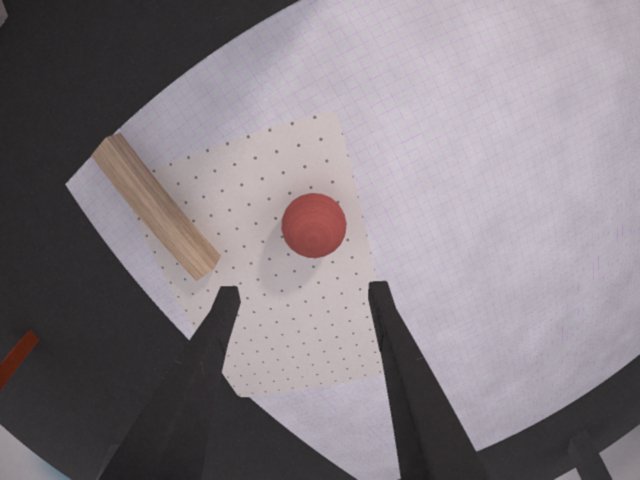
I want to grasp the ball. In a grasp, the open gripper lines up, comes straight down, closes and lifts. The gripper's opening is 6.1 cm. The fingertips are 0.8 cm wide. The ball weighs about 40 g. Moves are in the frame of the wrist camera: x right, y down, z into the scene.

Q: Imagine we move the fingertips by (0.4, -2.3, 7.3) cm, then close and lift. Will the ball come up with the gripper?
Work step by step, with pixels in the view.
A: Open fingertips: (269, 244) and (357, 241)
Their height above the table: 5.5 cm
Way in: clear.
Between the pads: nothing. They close 0.5 cm short of it.
Answer: No
